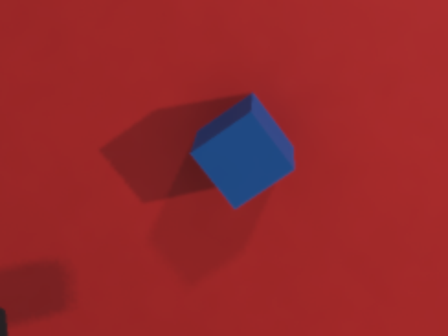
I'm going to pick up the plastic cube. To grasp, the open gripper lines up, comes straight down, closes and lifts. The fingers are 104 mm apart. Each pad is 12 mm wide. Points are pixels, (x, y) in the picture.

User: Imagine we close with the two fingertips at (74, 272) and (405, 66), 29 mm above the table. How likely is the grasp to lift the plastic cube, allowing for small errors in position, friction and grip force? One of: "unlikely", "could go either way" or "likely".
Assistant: unlikely
